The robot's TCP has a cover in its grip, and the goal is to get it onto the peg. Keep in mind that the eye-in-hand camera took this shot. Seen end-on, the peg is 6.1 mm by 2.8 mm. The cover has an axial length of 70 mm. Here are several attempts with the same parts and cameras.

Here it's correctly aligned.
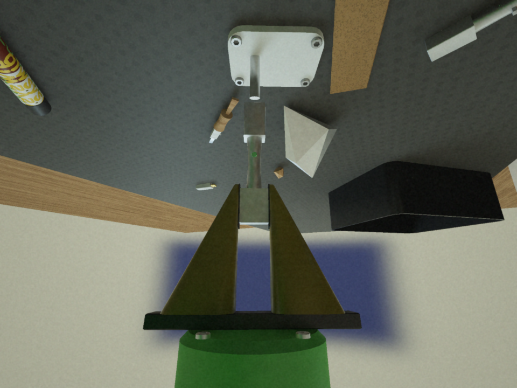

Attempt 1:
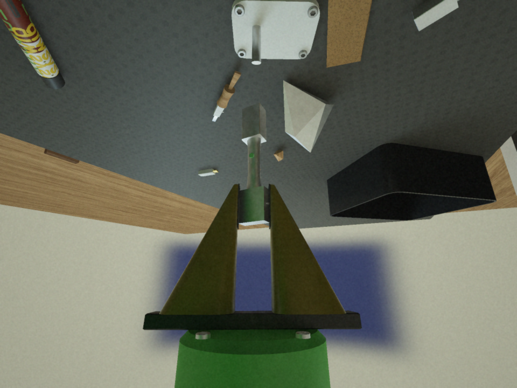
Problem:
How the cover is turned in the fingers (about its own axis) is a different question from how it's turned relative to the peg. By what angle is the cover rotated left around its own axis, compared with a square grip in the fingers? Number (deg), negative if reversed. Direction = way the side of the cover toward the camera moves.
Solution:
29.1
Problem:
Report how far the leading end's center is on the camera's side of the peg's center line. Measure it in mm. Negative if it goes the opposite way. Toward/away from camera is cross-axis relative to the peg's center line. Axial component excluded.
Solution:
0.9
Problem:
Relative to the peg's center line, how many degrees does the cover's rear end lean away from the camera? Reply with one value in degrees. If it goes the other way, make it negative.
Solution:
-2.7
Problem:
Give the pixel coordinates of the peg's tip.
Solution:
(256, 62)
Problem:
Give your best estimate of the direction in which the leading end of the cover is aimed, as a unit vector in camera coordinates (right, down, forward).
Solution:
[-0.01, -0.94, 0.34]

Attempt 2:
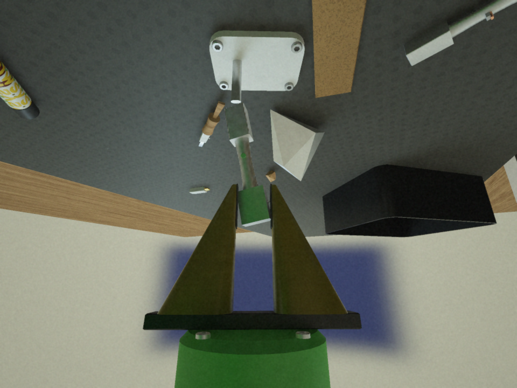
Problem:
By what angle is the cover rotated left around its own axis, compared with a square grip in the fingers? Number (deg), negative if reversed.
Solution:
16.5
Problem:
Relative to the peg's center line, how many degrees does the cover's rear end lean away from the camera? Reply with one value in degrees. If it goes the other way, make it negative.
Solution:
-2.3
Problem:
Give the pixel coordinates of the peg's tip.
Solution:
(235, 101)
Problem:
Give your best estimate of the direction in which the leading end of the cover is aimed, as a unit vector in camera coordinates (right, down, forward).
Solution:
[-0.18, -0.93, 0.32]

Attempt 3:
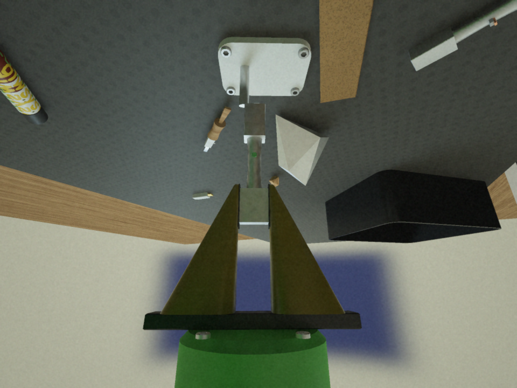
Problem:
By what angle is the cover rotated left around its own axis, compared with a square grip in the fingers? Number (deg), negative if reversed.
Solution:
0.0
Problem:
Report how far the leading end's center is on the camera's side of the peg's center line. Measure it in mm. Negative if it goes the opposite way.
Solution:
3.3
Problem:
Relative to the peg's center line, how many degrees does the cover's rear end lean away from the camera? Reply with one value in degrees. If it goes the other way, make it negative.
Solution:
1.6
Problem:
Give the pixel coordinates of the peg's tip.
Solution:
(243, 105)
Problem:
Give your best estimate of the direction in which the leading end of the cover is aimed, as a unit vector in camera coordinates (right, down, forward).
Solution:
[0.00, -0.95, 0.31]

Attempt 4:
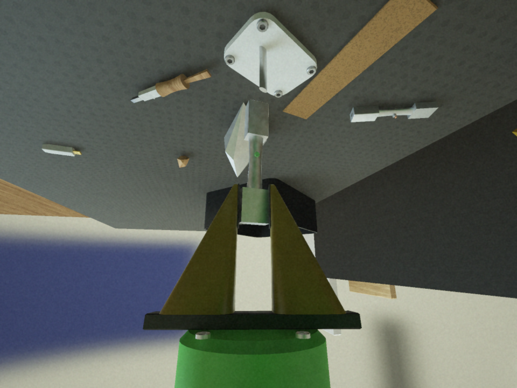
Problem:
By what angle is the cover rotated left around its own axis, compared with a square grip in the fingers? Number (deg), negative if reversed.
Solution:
-17.1
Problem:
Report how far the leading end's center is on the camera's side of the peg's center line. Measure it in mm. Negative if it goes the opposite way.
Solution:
-0.5
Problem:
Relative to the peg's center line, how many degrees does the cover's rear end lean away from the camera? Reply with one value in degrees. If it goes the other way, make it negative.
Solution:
1.2
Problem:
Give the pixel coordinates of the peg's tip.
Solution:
(263, 89)
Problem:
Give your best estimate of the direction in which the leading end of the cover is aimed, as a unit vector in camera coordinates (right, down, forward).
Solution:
[0.02, -0.96, 0.27]

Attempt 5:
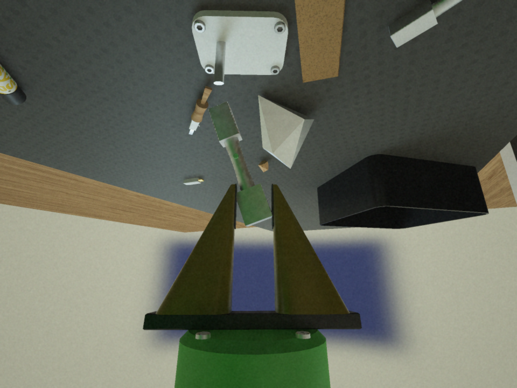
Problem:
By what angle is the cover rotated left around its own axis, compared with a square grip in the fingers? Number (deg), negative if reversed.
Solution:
10.2
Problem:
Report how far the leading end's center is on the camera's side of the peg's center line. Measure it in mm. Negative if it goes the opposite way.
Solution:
-0.1
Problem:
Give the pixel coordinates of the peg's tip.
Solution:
(218, 83)
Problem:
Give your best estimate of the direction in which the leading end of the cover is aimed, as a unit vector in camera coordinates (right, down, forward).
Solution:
[-0.33, -0.91, 0.24]

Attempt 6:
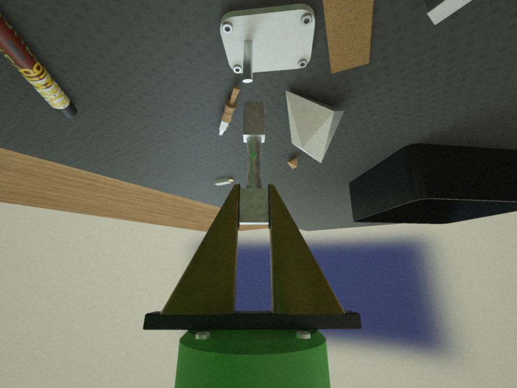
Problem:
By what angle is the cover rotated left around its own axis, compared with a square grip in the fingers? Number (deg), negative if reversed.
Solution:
0.0
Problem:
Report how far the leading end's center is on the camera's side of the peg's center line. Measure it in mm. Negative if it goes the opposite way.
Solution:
0.6
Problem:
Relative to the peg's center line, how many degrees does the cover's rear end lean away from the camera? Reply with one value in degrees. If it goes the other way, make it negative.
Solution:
0.4
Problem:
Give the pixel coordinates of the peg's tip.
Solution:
(247, 81)
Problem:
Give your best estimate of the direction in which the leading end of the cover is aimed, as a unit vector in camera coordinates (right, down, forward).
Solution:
[-0.01, -0.96, 0.28]
